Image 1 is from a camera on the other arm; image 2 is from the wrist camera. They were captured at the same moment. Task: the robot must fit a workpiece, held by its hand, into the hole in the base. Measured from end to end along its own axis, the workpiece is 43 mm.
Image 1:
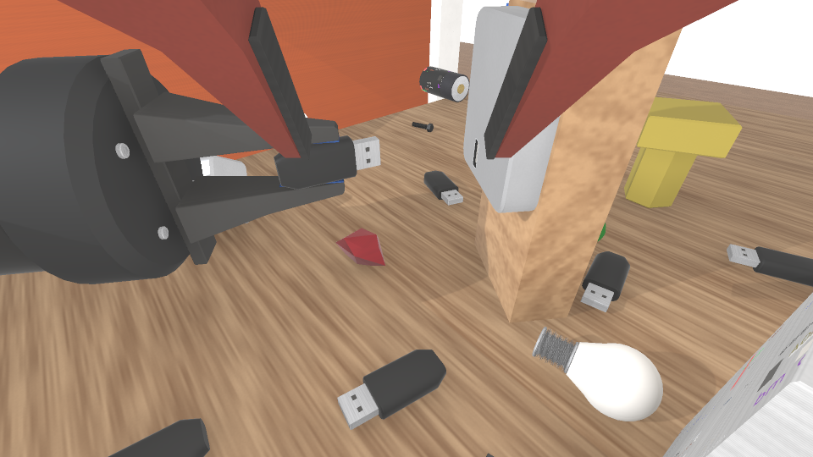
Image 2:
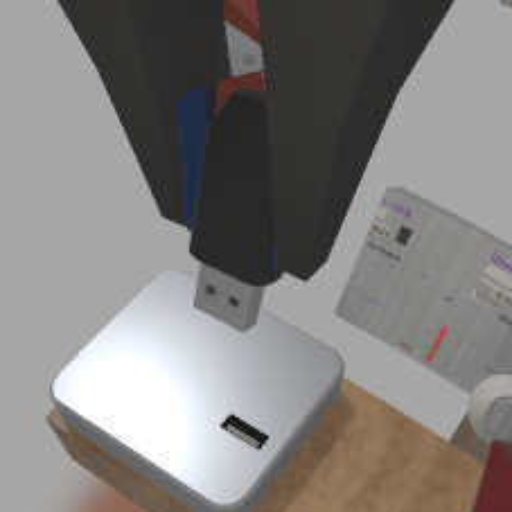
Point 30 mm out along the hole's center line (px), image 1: (410, 157)
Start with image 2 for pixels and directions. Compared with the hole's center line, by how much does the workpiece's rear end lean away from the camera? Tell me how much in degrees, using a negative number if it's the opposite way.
14.6
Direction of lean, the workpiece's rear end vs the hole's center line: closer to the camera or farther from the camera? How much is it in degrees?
Farther, 14.6 deg
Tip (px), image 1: (378, 150)
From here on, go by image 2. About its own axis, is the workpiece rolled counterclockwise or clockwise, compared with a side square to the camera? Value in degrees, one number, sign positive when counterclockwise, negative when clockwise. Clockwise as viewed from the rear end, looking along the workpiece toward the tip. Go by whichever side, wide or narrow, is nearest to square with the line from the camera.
-28.9
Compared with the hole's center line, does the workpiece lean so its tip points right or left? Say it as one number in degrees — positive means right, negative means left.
-11.8
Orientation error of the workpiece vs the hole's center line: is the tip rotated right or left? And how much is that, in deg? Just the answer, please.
Left, 11.8 deg
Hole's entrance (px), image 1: (475, 153)
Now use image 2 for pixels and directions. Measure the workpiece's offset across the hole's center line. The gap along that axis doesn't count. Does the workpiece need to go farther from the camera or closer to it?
Closer to the camera, by 2.2 mm.
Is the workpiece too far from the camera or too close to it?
Too far from the camera, by 2.2 mm.
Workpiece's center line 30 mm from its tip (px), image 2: (254, 173)
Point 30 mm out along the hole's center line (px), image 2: (243, 365)
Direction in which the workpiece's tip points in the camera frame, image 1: [0.91, -0.26, 0.32]
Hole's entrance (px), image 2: (244, 431)
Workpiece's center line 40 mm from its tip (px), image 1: (286, 169)
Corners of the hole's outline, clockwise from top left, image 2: (230, 413), (270, 437), (259, 450), (219, 426)
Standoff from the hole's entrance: 44.1 mm
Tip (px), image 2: (224, 315)
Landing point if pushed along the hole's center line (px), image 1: (476, 145)
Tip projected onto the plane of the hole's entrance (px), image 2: (231, 424)
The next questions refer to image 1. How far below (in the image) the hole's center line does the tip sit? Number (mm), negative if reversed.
-3.7
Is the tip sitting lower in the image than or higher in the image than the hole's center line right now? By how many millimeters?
Higher, 3.7 mm
